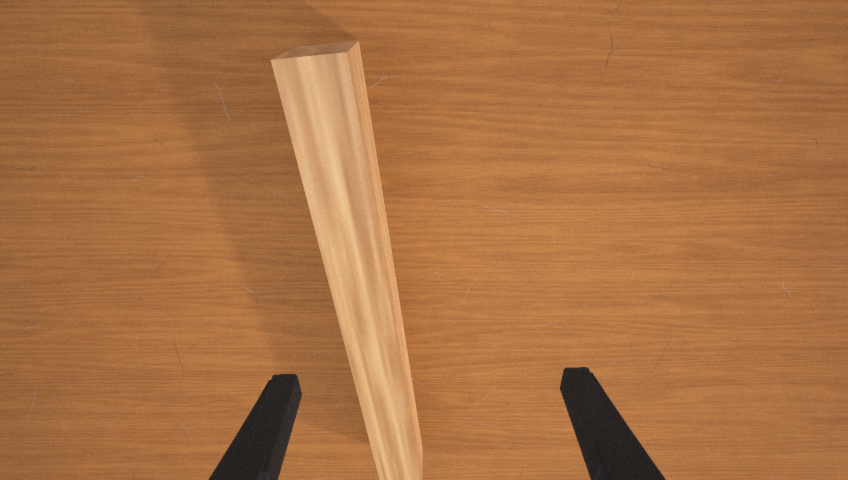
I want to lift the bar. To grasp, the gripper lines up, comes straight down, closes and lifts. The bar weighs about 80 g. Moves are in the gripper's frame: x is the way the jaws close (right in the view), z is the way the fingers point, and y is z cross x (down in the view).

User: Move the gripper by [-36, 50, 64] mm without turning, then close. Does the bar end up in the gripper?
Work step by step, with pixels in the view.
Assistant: Open fingertips: [274, 345] and [422, 342]
Their height above the table: 20 mm
Way in: clear.
The fingers overlap it by 8 mm from their tips.
Width at the pads: 21 mm
Once gripped, the pads press on it head-on.
Weight: about 80 g
Center of mass: [374, 323], 6 mm horizontally from the middle of where it's gripped
The pads can hold that.
Answer: Yes.

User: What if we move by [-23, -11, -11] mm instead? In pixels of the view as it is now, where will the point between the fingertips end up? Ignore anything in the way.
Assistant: [324, 390]

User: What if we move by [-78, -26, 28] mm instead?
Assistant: [143, 241]

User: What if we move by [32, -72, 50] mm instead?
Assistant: [545, 38]

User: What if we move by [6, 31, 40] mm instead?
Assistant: [445, 349]

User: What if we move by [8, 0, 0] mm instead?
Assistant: [463, 380]

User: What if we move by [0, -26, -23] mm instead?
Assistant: [430, 380]
